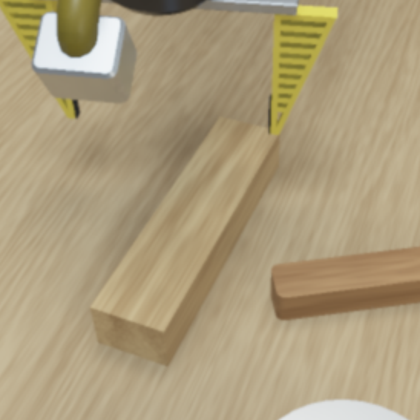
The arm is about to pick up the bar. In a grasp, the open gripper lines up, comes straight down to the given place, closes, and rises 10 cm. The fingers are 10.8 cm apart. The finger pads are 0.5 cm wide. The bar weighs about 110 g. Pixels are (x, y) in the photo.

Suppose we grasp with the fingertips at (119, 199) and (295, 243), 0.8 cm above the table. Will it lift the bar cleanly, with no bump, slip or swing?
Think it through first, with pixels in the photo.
Way in: clear.
The fingers overlap it by 2.1 cm from their tips.
Width at the pads: 3.8 cm
Once gripped, the pads press on it head-on.
Weight: about 110 g
Center of mass: (197, 227), 1.2 cm horizontally from the middle of where it's gripped
The pads can hold that.
Answer: Yes
